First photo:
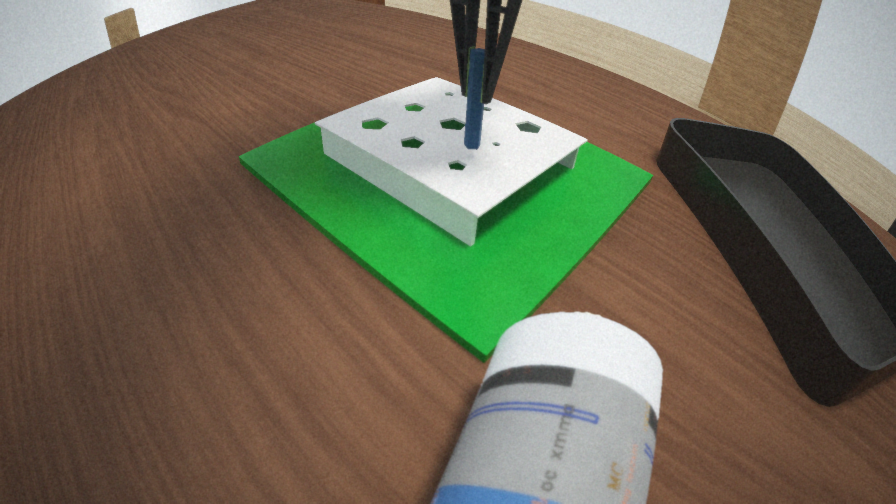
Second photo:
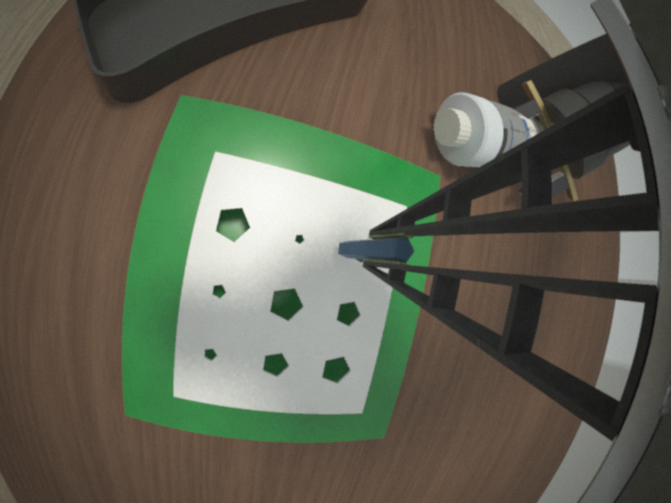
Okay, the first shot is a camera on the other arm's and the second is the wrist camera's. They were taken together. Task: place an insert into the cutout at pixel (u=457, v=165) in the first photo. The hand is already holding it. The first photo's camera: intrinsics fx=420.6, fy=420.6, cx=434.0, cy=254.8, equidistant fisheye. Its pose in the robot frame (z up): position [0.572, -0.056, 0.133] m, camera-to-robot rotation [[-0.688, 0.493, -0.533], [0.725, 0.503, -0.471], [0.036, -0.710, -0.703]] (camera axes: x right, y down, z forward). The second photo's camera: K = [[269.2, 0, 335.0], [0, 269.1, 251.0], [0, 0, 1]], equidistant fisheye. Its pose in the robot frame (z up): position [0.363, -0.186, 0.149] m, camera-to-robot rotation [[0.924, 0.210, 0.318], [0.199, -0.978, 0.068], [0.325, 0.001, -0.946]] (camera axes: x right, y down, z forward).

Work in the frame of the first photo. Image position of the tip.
(472, 146)
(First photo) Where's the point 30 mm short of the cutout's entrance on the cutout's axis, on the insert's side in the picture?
(461, 114)
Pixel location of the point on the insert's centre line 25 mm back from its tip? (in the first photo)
(475, 104)
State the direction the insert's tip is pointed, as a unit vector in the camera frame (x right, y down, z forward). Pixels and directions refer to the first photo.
[-0.03, 0.72, 0.70]
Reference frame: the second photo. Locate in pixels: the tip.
(345, 249)
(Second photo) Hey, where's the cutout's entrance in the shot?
(360, 253)
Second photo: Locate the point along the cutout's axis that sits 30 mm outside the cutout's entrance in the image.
(388, 253)
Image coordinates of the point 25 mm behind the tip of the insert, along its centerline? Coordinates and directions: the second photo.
(366, 249)
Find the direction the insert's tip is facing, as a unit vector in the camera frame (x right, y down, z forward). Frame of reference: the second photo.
[-0.32, -0.01, 0.95]
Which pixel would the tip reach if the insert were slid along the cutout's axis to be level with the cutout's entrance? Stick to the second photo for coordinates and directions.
(340, 249)
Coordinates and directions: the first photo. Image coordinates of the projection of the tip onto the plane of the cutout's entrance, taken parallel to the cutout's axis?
(471, 157)
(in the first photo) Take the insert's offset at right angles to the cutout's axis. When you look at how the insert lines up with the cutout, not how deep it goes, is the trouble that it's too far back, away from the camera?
Yes
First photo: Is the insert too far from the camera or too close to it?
Too far from the camera, by 9.8 mm.
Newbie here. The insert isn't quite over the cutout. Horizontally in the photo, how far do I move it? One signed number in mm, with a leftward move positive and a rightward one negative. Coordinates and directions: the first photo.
+7.1 mm
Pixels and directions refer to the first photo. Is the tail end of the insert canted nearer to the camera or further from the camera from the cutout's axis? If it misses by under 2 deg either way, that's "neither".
neither
